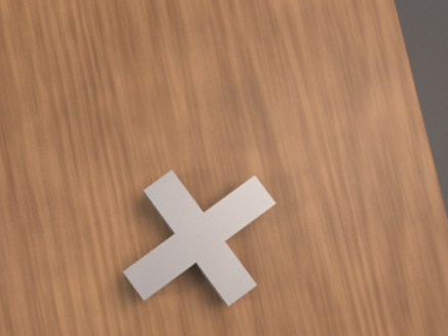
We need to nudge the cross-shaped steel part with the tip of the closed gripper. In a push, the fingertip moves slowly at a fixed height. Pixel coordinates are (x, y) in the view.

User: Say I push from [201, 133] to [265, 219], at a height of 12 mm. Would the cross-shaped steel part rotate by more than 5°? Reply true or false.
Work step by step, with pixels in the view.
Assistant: In the view, it goes mostly down.
The center of mass is at [198, 238].
The push's line passes right of the center of mass.
Pushing down, right of the center of mass, turns it clockwise.
Answer: true
